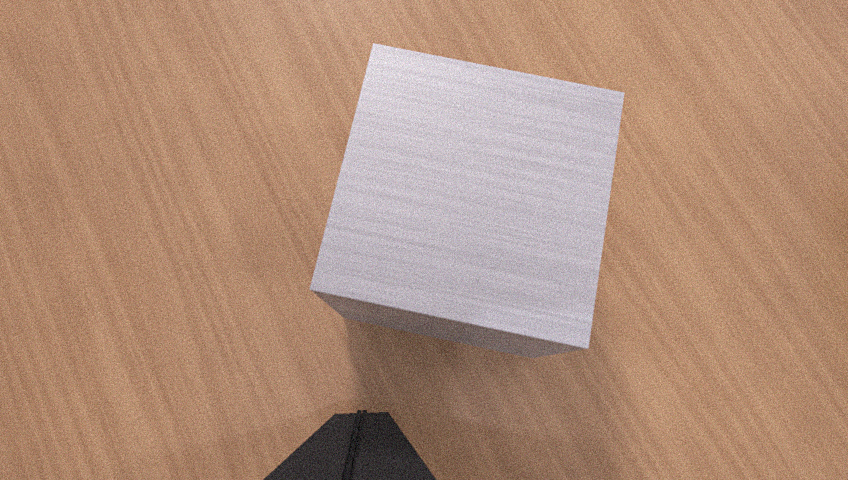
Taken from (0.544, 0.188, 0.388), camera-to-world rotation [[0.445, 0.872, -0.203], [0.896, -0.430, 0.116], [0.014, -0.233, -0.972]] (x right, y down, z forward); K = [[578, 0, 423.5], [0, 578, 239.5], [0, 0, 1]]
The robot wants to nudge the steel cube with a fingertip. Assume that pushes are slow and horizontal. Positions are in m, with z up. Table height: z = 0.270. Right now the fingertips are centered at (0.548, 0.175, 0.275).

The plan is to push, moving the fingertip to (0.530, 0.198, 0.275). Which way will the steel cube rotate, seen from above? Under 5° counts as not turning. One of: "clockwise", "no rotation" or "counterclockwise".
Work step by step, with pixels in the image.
The push goes from (363, 433) to (430, 291).
In the image, it goes mostly up.
The center of mass is at (463, 221). Projected to the push's height, it's at (457, 240).
The push's line passes through the center of mass.
Pushing up, through the center of mass, slides it with almost no turn.
Answer: no rotation

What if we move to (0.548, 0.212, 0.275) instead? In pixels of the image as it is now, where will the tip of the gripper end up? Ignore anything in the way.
(535, 344)

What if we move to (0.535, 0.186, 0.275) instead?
(383, 340)

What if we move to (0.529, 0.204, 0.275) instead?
(453, 273)

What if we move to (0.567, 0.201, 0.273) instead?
(533, 462)
